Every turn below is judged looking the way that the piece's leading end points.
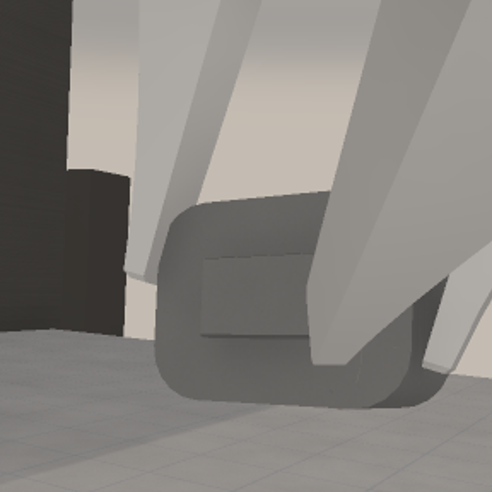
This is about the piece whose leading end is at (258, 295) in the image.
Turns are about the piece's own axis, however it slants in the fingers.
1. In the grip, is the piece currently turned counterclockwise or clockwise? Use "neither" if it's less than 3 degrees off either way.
clockwise
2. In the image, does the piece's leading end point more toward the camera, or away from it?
toward
